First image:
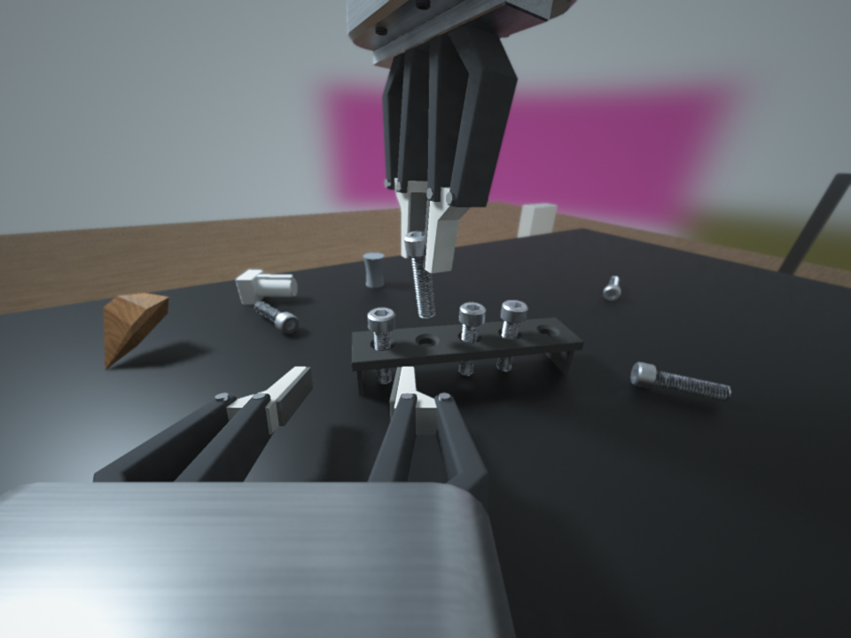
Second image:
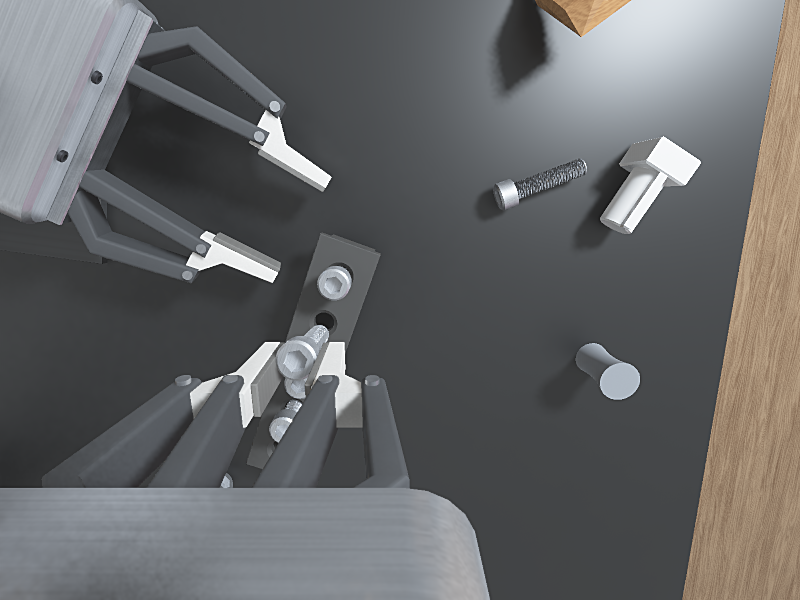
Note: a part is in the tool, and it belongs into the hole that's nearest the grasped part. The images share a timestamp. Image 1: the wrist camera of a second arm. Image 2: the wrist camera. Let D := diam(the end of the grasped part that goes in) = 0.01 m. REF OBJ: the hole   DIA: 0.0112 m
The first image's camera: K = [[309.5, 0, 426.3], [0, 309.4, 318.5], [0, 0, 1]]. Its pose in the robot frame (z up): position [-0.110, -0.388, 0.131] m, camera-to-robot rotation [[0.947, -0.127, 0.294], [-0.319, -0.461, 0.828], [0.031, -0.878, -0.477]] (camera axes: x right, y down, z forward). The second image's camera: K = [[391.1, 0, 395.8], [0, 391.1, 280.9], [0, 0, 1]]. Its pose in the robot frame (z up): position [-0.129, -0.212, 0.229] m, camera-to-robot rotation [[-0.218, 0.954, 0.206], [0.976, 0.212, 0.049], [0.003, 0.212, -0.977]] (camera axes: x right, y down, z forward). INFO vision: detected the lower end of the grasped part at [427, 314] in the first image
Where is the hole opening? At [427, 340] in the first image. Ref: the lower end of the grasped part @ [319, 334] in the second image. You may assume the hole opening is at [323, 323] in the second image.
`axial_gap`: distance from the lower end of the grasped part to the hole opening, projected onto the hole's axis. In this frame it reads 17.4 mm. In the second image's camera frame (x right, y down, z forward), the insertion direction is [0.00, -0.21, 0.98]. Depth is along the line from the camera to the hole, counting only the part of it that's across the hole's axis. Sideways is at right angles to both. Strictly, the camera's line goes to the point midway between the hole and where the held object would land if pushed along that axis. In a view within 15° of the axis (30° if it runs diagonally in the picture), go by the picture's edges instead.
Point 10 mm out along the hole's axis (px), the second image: [319, 329]
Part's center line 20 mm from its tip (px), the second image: [311, 343]
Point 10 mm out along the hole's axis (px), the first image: [427, 326]
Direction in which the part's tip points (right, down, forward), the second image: [-0.01, -0.07, 1.00]
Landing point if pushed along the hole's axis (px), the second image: [325, 323]
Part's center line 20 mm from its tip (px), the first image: [423, 284]
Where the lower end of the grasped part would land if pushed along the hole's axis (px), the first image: [426, 339]
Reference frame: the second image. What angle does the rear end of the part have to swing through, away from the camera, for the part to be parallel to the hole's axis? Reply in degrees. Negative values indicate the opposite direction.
7.3
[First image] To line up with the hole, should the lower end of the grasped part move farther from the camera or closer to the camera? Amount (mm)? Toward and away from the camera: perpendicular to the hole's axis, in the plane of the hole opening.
1.0 mm closer
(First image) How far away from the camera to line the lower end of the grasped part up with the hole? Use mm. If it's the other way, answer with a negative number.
-1.0
